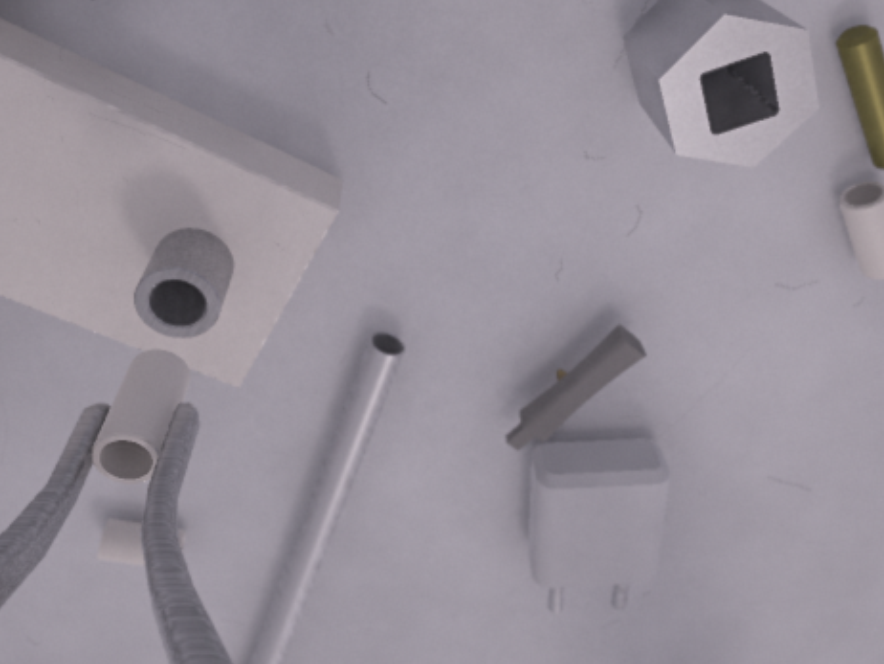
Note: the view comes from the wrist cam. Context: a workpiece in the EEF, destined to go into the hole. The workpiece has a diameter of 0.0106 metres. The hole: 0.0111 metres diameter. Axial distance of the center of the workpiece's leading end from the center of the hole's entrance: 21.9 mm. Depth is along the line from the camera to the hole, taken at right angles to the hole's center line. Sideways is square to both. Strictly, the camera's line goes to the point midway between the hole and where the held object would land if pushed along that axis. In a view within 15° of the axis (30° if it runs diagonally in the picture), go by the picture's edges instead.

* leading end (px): (159,373)
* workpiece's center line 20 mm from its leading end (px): (128,454)
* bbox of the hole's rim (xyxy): [148, 280, 205, 327]
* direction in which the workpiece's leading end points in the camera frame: [-0.04, -0.47, 0.88]
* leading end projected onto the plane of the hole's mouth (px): (187,304)
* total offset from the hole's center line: 2.0 mm
